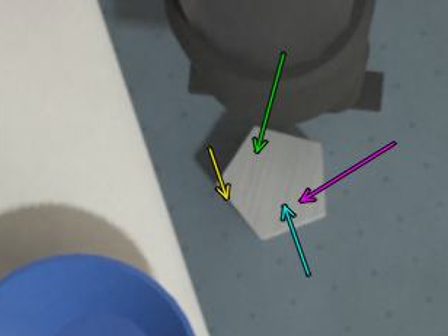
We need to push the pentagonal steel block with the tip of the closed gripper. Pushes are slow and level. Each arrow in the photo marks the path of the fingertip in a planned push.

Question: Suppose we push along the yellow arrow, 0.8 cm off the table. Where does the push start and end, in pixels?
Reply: From (209, 148) to (226, 197)

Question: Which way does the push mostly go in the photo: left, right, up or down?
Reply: down

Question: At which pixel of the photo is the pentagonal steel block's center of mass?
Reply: (277, 183)

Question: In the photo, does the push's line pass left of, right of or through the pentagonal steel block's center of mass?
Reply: Left of it

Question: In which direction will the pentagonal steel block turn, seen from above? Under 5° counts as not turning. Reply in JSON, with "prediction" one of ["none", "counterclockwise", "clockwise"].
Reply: {"prediction": "counterclockwise"}
